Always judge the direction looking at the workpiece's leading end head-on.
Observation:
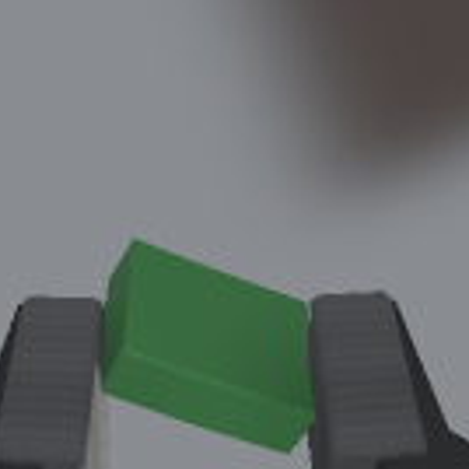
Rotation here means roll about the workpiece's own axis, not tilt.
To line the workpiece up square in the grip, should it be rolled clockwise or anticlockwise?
clockwise
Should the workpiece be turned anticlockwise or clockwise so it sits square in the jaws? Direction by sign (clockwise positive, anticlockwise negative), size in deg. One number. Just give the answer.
27
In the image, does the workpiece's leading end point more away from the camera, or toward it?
away
